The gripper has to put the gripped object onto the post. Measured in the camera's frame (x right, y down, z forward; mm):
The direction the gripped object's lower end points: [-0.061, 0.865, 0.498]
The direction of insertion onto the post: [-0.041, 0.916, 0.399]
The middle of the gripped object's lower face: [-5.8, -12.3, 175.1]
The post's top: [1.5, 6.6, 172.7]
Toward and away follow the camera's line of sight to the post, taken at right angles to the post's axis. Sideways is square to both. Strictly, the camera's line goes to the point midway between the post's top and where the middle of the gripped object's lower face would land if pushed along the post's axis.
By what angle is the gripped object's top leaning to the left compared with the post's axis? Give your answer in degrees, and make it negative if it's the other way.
-1
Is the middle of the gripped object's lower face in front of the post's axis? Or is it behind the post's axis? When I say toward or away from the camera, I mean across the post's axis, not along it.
behind
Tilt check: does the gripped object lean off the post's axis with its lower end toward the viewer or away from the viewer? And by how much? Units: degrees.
away, 6 degrees
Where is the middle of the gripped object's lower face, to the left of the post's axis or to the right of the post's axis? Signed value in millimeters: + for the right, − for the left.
-8
